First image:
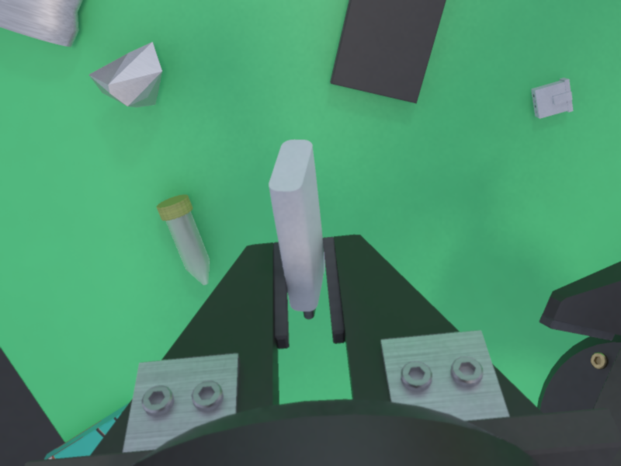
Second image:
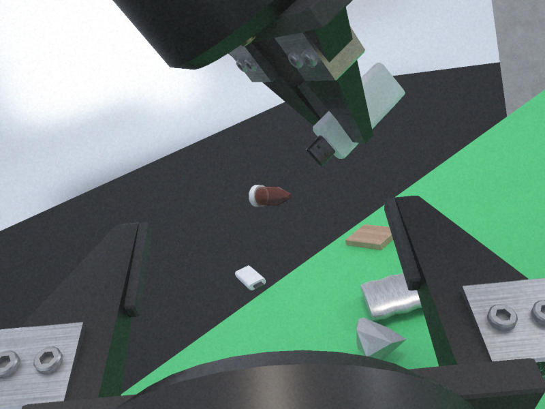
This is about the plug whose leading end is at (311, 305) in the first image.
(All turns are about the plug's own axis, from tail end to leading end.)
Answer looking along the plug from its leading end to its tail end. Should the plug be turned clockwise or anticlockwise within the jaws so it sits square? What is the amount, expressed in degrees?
clockwise, 12 degrees

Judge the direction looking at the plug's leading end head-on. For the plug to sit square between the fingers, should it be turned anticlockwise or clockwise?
clockwise

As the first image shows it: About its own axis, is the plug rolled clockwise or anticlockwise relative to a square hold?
clockwise

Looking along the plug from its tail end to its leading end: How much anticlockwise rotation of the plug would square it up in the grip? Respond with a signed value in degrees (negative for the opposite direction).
12
